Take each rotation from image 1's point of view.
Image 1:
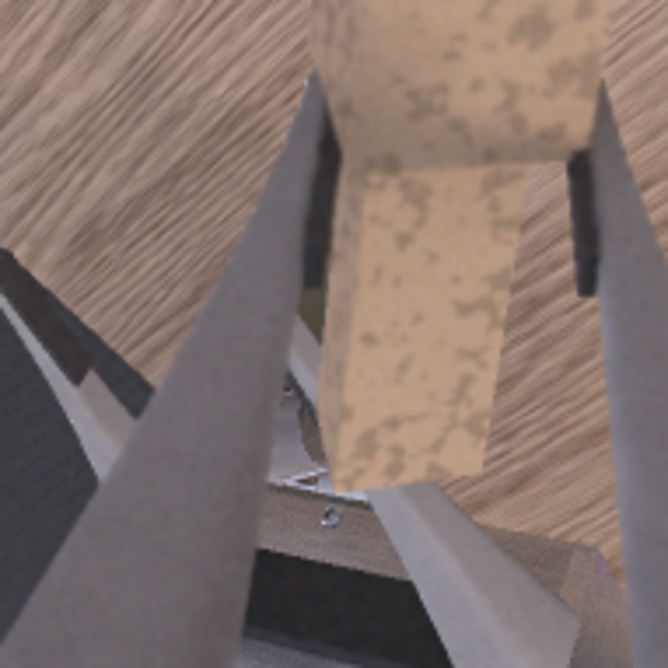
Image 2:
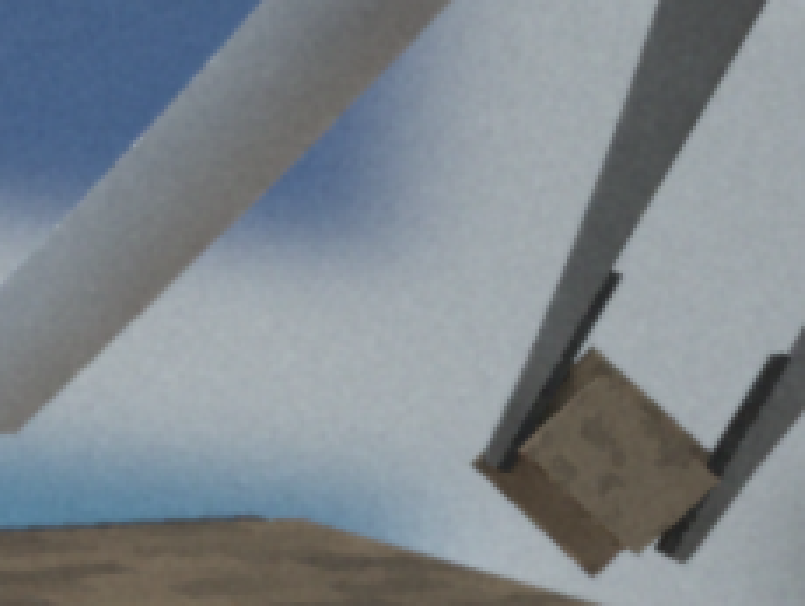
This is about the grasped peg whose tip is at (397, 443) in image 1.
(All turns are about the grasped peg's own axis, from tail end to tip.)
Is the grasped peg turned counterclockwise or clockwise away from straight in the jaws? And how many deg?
Counterclockwise, 16°
